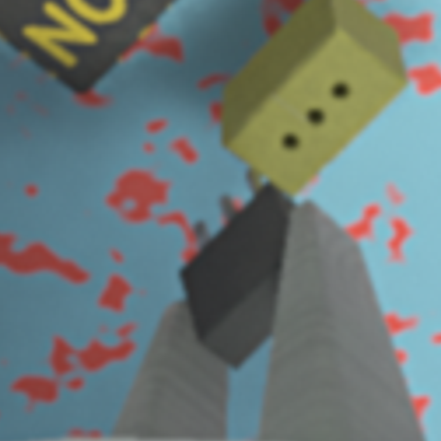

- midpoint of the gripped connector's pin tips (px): (225, 200)
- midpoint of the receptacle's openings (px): (314, 117)
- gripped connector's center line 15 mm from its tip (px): (255, 277)
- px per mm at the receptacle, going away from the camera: 9.5
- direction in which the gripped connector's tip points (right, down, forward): [-0.24, -0.30, 0.92]
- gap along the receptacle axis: 1.0 mm
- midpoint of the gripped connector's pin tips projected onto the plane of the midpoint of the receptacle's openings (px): (225, 194)
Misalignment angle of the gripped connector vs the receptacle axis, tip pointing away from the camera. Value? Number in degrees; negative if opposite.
6.3
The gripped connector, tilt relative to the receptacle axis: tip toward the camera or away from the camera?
away
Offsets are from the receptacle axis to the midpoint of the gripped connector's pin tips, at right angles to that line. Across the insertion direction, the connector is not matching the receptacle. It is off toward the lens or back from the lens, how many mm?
Back from the lens, 8.0 mm.
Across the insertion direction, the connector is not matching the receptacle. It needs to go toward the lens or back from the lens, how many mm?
Toward the lens, 8.0 mm.
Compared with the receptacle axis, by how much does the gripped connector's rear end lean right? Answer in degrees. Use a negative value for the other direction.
10.5
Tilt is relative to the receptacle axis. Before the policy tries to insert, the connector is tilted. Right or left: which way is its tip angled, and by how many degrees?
Left, 10.5 degrees
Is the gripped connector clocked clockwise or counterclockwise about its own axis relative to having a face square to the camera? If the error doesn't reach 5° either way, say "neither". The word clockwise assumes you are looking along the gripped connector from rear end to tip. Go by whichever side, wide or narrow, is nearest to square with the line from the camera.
counterclockwise
